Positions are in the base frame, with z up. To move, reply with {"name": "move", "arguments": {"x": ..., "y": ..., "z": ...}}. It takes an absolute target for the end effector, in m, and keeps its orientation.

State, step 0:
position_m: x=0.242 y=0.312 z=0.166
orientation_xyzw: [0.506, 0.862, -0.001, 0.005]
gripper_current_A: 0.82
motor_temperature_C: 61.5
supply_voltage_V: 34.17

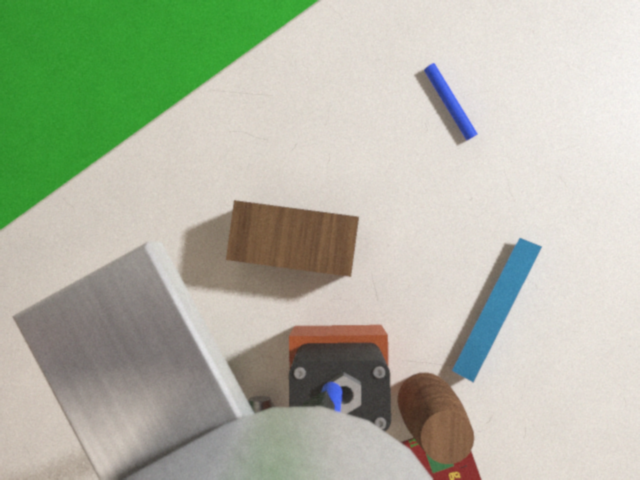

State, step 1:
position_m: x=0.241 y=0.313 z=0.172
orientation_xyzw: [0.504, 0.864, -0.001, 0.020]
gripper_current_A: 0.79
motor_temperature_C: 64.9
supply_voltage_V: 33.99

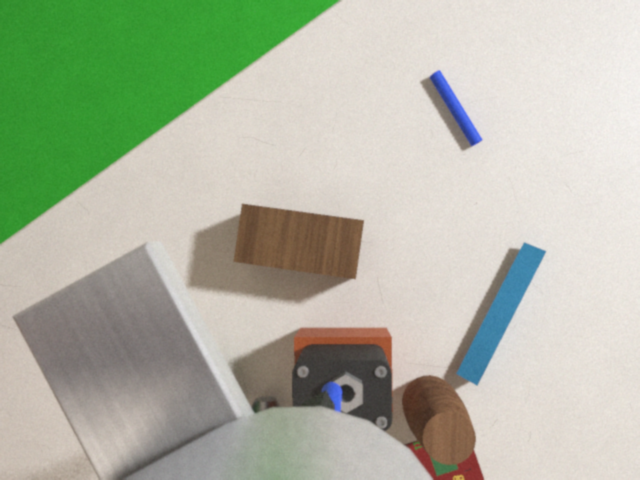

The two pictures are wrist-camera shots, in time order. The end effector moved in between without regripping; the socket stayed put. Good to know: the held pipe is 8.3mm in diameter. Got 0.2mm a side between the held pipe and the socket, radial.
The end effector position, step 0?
x=0.242 y=0.312 z=0.166
